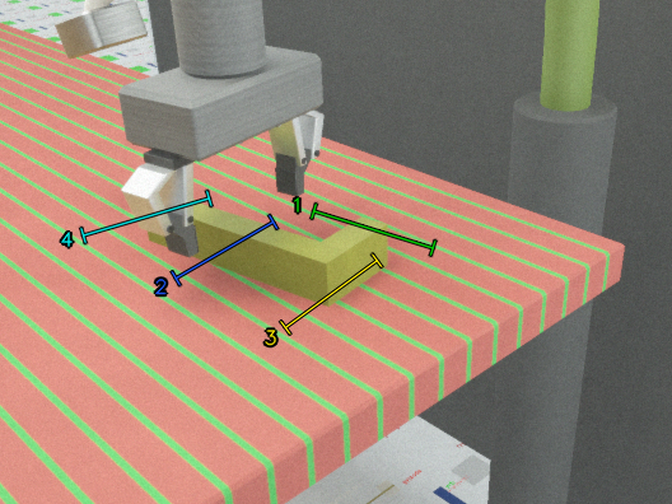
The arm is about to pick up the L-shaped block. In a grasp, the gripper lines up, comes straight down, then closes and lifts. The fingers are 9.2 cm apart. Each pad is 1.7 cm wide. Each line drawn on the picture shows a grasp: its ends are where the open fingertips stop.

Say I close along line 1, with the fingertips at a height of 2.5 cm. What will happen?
It's held firmly, and lifts cleanly.
